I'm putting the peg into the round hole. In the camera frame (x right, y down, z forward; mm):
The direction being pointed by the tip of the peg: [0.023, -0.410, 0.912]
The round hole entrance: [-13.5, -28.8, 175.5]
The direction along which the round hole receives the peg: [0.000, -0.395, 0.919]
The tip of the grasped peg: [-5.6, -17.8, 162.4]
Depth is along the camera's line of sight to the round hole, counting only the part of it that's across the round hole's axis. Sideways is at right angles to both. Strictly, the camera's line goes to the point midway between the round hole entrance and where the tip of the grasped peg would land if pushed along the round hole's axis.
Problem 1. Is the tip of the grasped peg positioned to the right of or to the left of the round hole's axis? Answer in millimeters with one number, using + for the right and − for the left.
8.7
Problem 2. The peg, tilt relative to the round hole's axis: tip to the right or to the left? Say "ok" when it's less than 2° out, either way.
ok
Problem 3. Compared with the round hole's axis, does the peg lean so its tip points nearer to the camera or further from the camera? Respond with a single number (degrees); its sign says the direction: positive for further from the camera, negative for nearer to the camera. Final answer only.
-1.2
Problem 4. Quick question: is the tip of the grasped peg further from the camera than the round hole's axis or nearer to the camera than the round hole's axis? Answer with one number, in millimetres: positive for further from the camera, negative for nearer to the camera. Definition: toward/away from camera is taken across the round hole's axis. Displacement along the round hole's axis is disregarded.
3.2
